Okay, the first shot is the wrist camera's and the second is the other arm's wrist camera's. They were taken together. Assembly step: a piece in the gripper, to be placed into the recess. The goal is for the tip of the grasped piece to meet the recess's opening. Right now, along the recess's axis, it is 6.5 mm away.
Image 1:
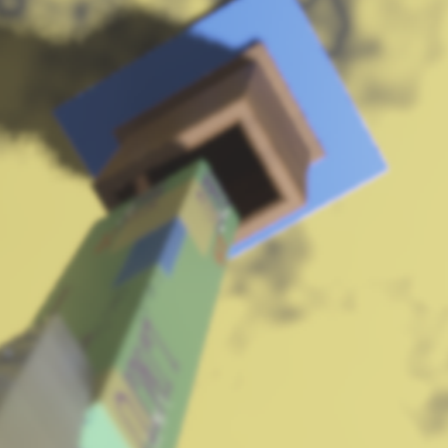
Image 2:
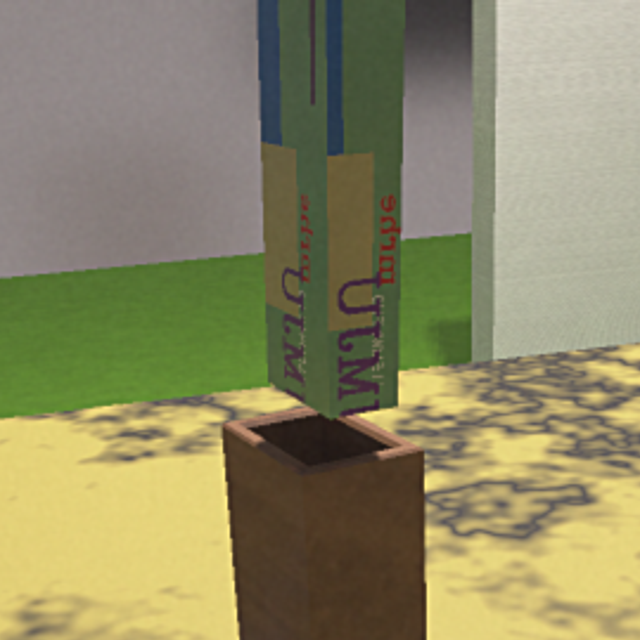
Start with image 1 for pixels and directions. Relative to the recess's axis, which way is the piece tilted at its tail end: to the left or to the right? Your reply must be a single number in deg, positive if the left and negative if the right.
1

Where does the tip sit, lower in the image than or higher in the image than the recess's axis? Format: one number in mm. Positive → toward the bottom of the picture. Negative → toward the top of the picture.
2.1

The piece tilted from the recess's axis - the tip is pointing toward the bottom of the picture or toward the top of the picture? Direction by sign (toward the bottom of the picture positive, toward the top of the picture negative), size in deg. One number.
-2

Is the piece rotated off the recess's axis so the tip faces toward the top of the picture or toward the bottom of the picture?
Up
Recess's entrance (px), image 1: (197, 196)
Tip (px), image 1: (166, 220)
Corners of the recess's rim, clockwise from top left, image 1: (113, 193), (237, 121), (282, 199), (159, 268)
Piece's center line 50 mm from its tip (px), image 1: (112, 341)
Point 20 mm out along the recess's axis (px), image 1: (185, 227)
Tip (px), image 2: (330, 395)
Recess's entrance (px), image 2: (318, 434)
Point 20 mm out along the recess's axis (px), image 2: (310, 283)
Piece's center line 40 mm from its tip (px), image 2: (328, 57)
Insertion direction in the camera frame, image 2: [0.05, 0.91, 0.41]
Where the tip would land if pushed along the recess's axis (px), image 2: (333, 443)
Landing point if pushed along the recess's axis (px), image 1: (170, 211)
